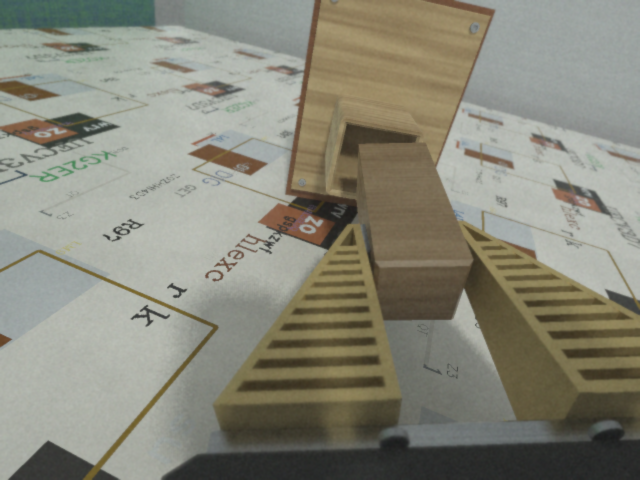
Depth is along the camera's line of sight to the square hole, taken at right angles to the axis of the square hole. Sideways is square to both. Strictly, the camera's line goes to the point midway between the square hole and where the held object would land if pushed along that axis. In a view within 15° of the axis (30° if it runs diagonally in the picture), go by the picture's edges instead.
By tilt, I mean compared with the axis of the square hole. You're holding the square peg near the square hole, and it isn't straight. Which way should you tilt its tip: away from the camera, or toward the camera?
away
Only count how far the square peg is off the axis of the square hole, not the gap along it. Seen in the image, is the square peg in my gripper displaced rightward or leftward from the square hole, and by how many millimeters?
Rightward, 5.4 mm
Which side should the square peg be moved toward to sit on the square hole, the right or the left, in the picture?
left
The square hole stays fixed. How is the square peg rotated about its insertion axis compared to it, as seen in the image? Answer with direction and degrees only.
counterclockwise 12 degrees
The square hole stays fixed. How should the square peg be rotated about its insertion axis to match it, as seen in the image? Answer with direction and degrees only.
clockwise 12 degrees
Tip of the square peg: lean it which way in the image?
Left
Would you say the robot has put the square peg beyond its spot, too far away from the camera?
Yes
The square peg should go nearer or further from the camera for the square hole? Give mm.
Nearer, 2.1 mm.
